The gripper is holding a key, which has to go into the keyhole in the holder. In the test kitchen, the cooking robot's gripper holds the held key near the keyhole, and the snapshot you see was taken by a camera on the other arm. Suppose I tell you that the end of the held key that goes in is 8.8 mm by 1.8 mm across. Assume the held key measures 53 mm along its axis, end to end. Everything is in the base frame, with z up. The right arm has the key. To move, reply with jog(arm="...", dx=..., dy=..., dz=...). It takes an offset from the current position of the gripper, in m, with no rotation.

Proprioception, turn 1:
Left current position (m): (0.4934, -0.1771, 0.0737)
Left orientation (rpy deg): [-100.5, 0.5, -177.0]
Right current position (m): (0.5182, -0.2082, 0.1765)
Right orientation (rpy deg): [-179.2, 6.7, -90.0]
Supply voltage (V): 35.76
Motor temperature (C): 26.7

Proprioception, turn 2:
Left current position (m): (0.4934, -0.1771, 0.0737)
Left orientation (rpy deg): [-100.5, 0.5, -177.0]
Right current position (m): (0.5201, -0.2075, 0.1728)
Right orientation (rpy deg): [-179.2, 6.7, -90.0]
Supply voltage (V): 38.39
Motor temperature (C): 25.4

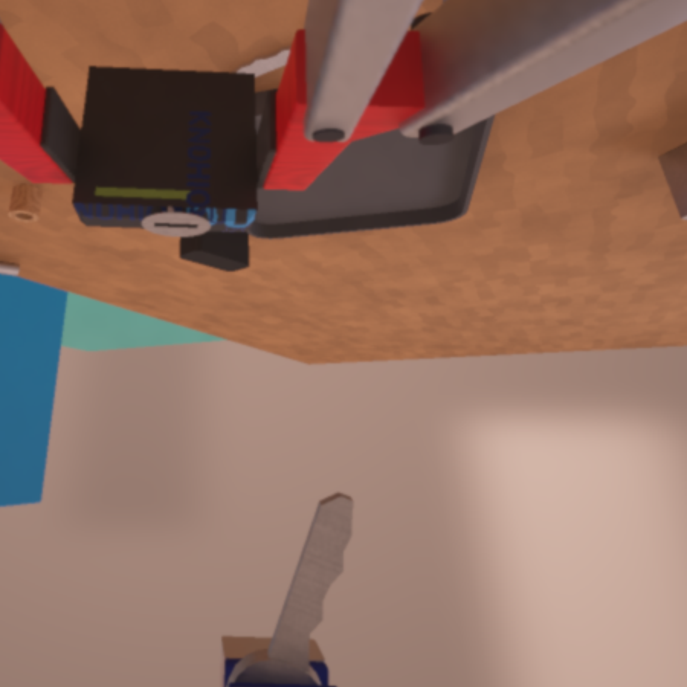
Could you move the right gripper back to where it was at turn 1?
jog(arm="right", dx=-0.0019, dy=-0.0007, dz=0.0037)
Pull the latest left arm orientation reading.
[-100.5, 0.5, -177.0]
